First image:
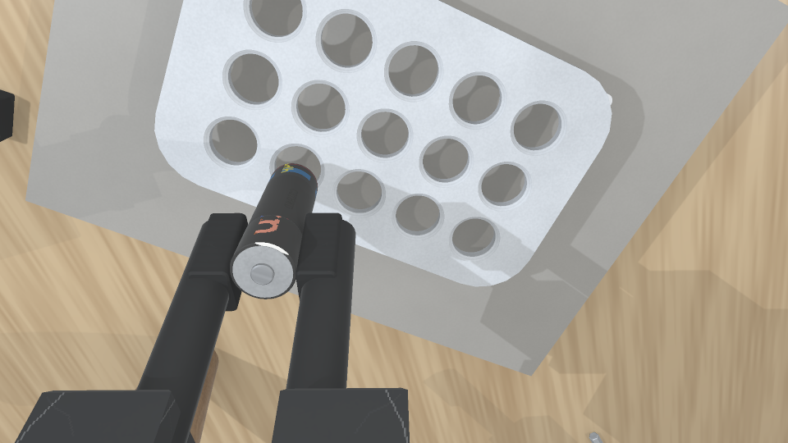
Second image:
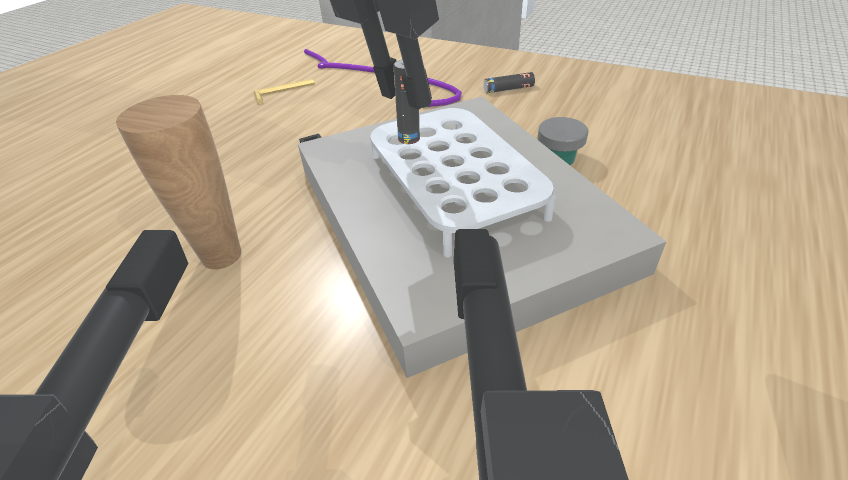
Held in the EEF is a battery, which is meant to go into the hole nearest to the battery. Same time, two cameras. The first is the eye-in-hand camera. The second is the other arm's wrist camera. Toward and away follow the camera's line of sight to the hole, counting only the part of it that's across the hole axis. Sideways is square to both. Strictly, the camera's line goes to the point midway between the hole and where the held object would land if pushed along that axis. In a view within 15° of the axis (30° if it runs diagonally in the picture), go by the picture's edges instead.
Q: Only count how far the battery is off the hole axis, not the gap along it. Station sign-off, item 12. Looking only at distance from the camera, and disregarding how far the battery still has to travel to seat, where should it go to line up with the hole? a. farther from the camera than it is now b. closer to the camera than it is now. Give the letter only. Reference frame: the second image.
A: a
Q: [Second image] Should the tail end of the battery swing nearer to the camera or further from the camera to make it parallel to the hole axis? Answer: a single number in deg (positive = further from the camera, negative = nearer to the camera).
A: 0.3
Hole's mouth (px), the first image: (297, 169)
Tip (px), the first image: (293, 185)
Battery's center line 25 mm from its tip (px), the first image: (281, 221)
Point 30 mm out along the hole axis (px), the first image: (280, 210)
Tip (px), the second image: (409, 139)
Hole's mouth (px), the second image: (410, 152)
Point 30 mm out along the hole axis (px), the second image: (407, 111)
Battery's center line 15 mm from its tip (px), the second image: (408, 118)
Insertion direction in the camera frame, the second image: [0.04, 0.74, 0.67]
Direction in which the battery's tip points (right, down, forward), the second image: [0.02, 0.74, 0.67]
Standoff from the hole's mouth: 10.8 mm
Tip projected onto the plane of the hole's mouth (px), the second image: (410, 153)
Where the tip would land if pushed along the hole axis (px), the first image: (299, 172)
